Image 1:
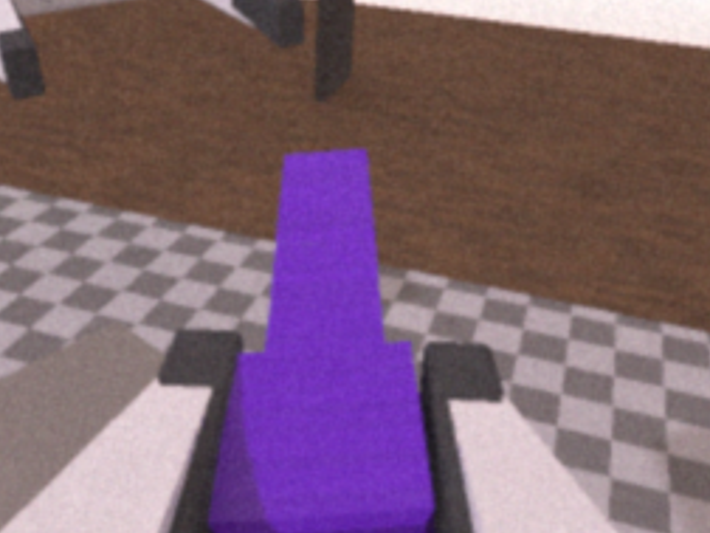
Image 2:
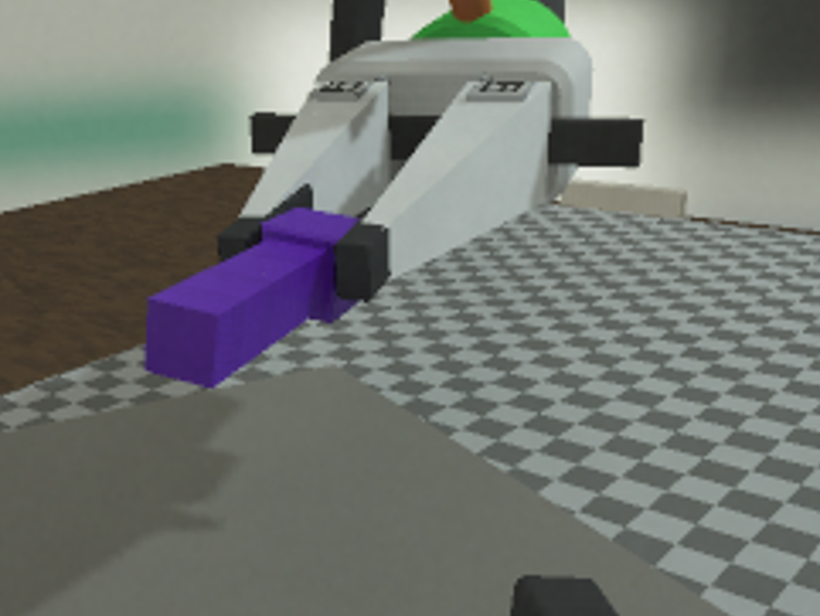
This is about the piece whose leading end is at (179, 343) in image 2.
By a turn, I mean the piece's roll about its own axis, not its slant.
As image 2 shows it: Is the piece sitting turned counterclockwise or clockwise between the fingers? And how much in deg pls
7° clockwise
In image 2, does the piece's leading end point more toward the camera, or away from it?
toward
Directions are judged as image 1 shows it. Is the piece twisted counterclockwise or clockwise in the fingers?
counterclockwise
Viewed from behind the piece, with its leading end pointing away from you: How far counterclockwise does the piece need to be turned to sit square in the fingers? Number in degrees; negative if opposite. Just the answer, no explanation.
-7
